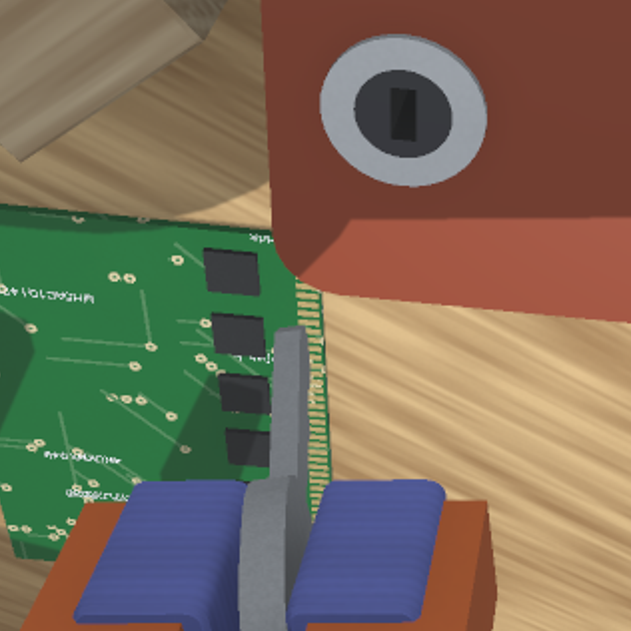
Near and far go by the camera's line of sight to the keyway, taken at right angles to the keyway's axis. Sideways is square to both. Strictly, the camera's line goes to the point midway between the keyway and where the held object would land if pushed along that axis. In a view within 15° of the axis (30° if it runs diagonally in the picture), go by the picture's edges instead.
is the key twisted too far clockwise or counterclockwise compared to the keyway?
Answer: counterclockwise
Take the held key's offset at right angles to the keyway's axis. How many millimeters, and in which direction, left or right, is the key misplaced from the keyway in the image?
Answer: 2.9 mm, left
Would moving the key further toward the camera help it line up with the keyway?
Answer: Yes
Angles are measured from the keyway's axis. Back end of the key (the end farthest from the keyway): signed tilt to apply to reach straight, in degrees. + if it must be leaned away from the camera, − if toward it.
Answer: -5°
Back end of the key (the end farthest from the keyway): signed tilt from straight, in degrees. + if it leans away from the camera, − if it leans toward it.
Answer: 5°
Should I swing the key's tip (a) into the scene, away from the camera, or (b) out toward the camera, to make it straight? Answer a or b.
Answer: a
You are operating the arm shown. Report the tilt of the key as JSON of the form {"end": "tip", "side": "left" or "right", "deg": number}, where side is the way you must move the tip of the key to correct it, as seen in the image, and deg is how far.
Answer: {"end": "tip", "side": "right", "deg": 14}
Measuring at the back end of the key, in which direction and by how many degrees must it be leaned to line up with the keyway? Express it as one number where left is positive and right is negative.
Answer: +14°
